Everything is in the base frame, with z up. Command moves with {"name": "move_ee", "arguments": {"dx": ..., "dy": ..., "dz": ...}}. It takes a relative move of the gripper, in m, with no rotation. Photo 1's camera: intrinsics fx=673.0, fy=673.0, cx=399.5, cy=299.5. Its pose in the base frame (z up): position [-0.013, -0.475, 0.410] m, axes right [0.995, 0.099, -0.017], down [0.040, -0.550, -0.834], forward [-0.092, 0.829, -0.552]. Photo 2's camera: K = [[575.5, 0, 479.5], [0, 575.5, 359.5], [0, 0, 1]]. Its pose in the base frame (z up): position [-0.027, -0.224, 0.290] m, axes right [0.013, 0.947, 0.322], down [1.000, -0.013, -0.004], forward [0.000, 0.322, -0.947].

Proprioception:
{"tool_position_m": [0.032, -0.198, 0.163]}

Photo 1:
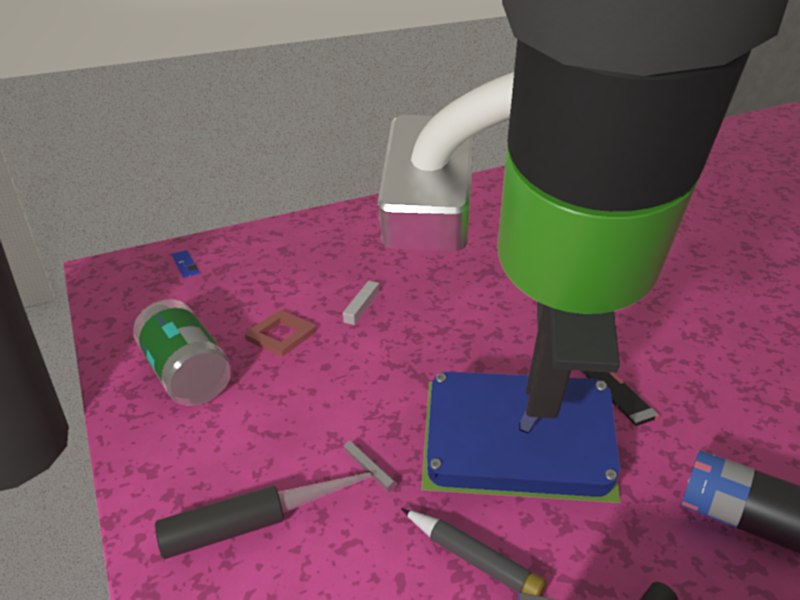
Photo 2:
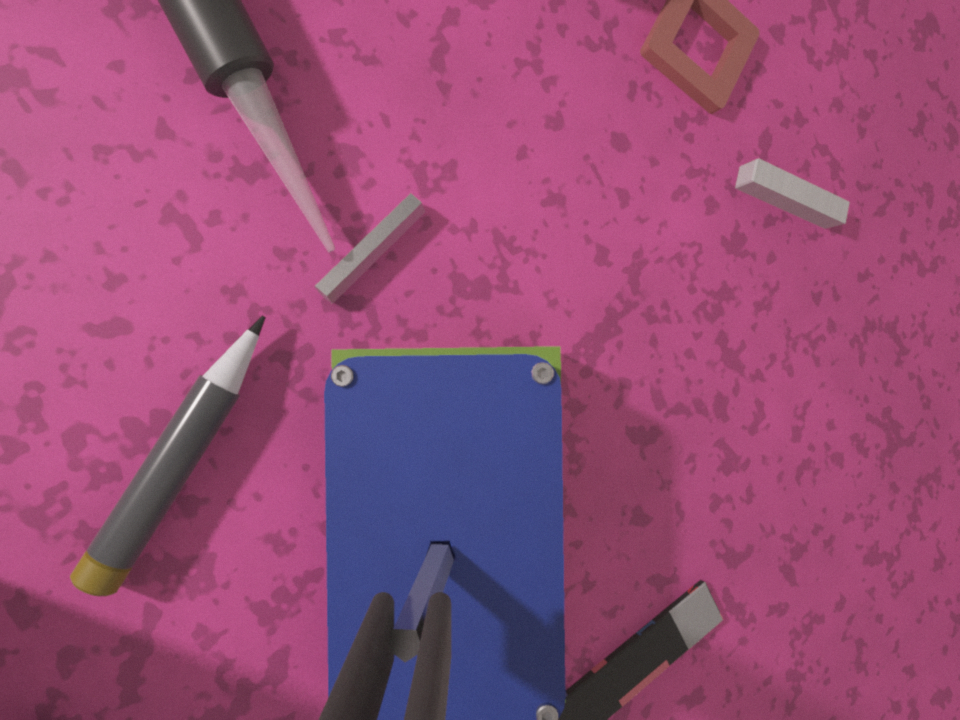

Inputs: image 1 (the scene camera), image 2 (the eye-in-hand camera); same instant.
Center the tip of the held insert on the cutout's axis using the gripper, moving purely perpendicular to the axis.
{"name": "move_ee", "arguments": {"dx": 0.000, "dy": 0.000, "dz": 0.000}}
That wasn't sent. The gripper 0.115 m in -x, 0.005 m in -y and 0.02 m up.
{"name": "move_ee", "arguments": {"dx": -0.115, "dy": -0.005, "dz": 0.020}}
